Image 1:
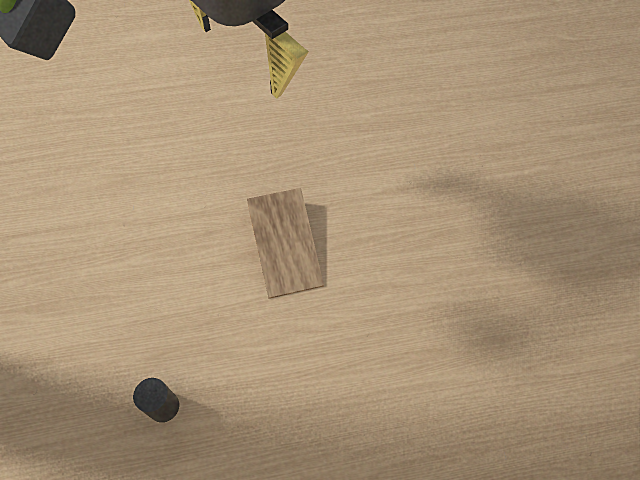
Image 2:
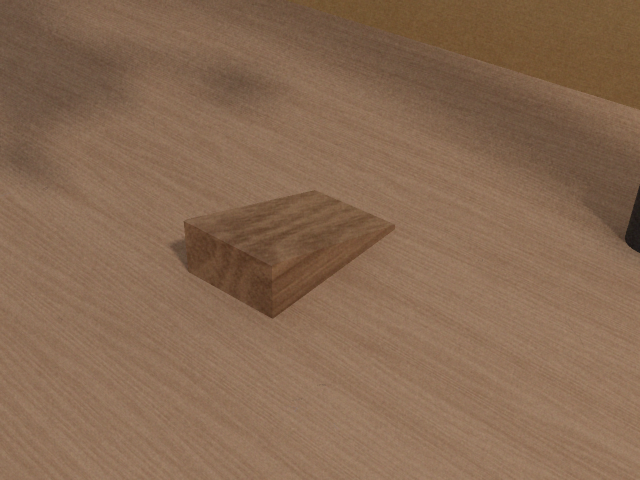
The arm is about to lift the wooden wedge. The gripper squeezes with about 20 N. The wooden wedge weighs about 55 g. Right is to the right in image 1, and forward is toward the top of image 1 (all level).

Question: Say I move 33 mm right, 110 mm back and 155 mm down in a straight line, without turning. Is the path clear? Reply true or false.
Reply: true
